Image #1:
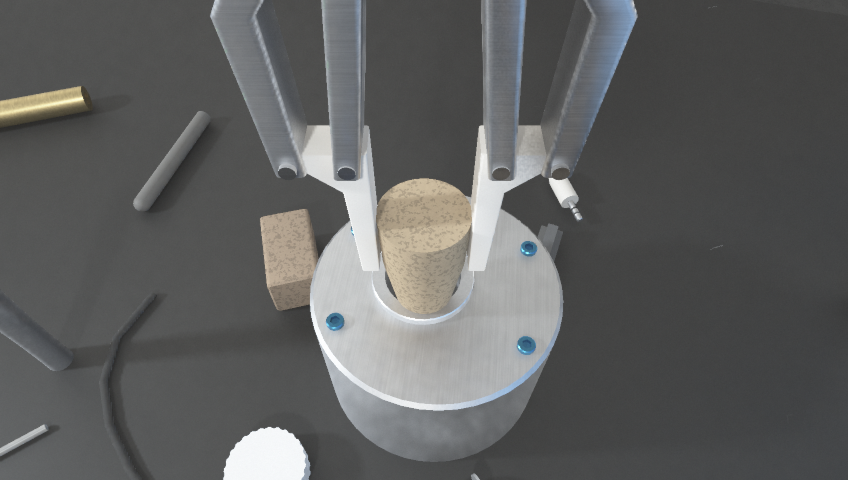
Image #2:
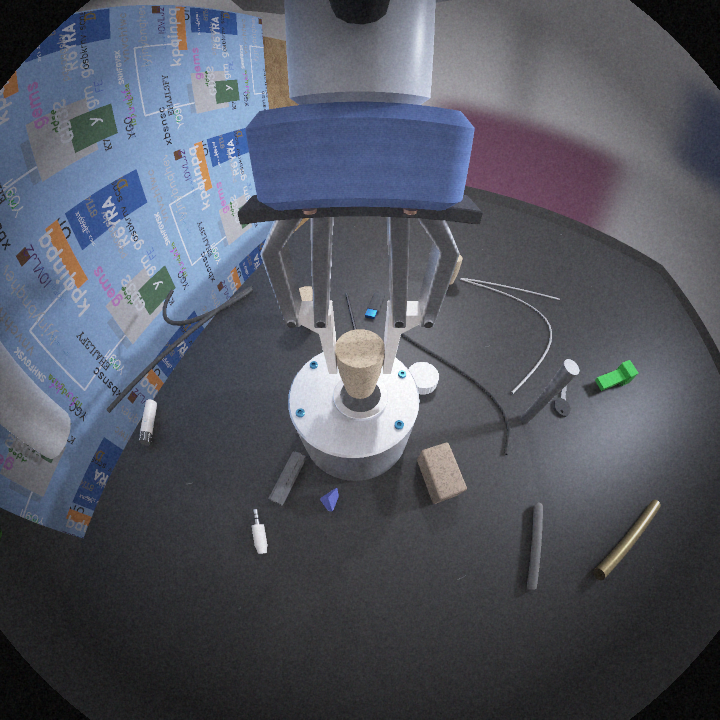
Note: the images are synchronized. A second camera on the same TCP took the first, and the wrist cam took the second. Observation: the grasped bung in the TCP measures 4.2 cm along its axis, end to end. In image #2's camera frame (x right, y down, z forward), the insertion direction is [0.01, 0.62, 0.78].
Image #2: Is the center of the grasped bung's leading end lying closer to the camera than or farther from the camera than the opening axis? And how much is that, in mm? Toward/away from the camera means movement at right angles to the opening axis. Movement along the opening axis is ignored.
farther, 6.6 mm

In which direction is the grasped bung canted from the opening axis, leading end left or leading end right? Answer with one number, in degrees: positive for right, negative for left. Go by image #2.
-0.4

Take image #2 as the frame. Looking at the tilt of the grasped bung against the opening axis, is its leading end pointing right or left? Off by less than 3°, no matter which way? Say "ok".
ok

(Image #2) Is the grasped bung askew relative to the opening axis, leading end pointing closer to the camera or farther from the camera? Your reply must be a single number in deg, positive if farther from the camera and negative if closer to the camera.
1.0

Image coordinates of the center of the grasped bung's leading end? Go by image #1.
(423, 289)

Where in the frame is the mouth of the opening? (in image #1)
(422, 274)

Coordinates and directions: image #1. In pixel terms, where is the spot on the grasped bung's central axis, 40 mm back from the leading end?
(423, 218)

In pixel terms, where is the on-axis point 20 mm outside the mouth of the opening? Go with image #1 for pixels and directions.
(423, 242)

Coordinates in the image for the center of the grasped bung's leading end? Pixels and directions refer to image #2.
(359, 385)

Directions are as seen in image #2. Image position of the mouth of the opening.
(360, 394)

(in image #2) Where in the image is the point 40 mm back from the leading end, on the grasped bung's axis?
(359, 350)

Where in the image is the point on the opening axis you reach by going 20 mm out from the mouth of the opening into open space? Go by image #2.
(360, 377)

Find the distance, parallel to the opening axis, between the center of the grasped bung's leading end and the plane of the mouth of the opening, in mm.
0.4 mm

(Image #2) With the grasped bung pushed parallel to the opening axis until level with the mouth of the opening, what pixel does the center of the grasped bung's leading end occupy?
(359, 386)

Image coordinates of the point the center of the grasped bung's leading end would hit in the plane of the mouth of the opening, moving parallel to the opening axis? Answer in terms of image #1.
(423, 289)

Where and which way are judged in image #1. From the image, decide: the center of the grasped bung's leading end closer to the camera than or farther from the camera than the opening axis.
closer

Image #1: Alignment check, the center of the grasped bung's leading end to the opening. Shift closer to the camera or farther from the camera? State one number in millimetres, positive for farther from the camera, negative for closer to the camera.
6.5

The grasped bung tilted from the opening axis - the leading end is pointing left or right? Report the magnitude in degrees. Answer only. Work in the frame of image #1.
right, 0.5°
